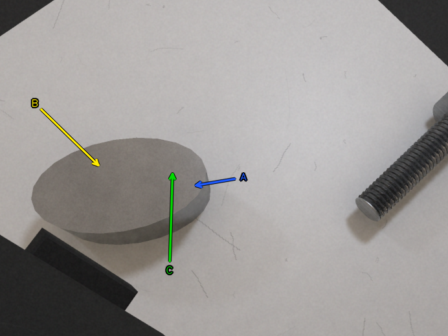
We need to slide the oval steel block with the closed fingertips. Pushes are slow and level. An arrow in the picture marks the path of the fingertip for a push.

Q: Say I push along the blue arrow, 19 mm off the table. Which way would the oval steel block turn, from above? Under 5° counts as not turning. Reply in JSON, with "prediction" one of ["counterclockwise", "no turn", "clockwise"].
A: {"prediction": "no turn"}

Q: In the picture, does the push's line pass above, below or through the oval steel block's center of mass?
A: Through it

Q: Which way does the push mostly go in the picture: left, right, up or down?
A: left
